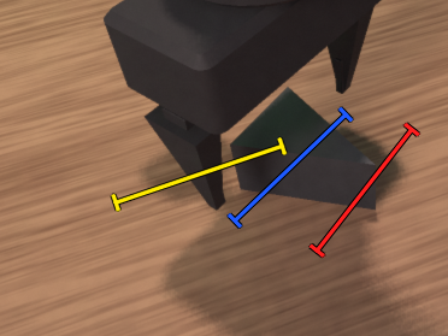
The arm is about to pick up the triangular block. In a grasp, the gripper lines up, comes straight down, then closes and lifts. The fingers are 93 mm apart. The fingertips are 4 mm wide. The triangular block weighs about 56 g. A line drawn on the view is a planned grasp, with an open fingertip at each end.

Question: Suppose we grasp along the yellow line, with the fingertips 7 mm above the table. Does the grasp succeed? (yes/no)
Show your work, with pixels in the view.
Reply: Open fingertips: (115, 202) and (282, 146)
Way in: a finger hits the triangular block at (278, 107).
Answer: no
